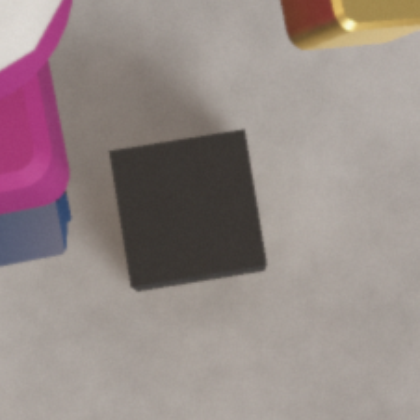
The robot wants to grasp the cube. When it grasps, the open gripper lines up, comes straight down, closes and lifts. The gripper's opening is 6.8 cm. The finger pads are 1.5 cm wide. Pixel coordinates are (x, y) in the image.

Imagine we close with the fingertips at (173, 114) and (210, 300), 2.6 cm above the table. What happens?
It's held firmly, and lifts cleanly.
